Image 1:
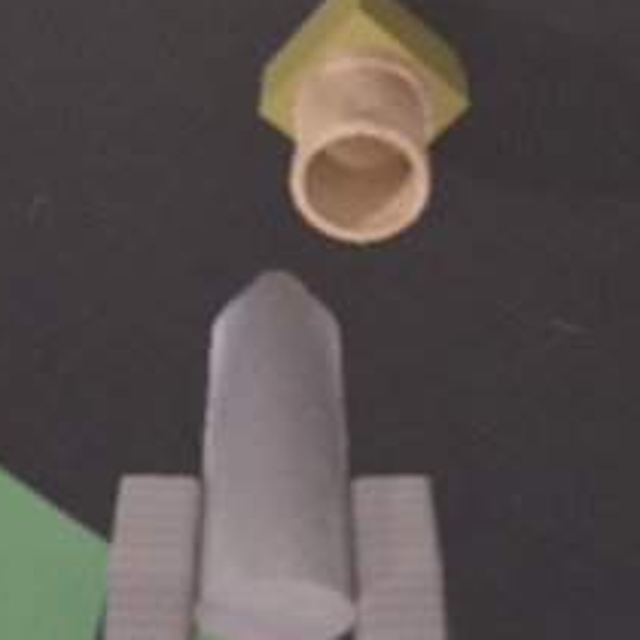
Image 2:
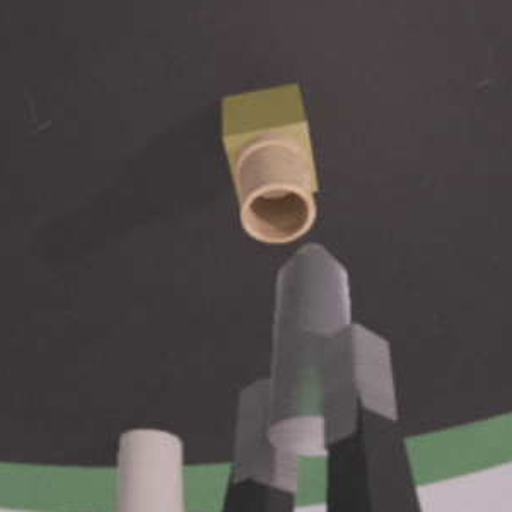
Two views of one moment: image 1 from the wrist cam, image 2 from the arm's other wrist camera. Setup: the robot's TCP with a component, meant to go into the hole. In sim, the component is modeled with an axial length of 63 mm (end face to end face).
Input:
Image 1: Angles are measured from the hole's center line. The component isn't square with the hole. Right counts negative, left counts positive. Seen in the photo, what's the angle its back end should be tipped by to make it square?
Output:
6°
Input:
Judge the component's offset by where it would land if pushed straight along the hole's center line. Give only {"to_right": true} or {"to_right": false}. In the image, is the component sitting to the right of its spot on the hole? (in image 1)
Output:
{"to_right": false}
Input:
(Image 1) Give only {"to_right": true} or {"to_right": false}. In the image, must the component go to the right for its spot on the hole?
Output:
{"to_right": true}
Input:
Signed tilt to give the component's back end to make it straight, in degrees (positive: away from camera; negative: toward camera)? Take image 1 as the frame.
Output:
-4°
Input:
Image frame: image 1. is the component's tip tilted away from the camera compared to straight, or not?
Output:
no
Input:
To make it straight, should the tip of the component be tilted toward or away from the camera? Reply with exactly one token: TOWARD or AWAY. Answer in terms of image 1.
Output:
AWAY
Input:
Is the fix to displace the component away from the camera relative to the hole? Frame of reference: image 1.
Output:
No
